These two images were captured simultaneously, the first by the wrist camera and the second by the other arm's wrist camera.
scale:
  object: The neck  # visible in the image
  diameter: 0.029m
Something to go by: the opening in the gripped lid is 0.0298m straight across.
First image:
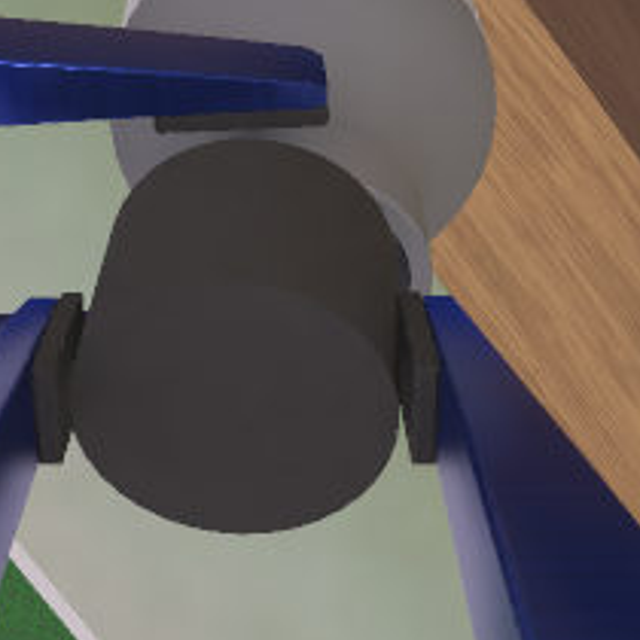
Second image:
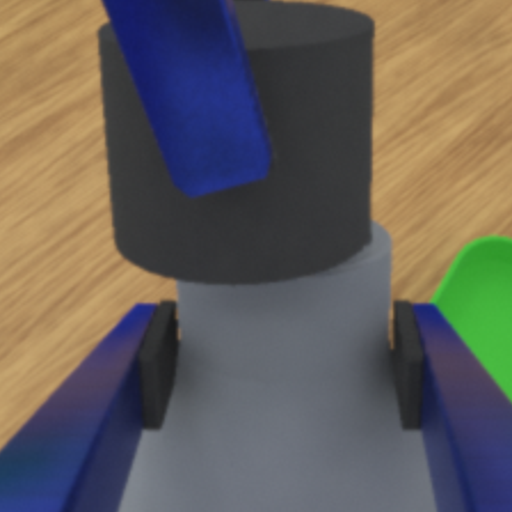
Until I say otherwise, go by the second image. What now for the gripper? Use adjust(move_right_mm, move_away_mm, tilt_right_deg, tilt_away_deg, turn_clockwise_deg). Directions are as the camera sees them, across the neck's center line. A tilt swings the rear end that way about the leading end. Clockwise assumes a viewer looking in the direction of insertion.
adjust(5.3, 6.1, 0, 3, 0)

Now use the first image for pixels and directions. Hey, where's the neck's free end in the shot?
[309, 283]

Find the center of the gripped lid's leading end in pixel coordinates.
[252, 262]

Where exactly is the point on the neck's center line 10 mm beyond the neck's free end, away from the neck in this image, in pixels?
[311, 336]

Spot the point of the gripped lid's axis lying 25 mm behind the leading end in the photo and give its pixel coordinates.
[233, 407]

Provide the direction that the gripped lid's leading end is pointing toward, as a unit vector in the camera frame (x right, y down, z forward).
[0.06, -0.60, 0.80]

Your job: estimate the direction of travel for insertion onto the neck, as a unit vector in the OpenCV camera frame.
[0.00, -0.60, 0.80]

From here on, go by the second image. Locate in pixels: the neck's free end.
[283, 235]

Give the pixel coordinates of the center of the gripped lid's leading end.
[242, 231]

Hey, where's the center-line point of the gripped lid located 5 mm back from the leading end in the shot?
[241, 193]

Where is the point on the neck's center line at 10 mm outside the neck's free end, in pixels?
[282, 161]

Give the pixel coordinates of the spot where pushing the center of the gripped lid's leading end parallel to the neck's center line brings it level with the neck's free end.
[242, 251]

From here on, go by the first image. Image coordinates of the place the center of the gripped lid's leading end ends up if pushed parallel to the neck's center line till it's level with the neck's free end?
[252, 249]
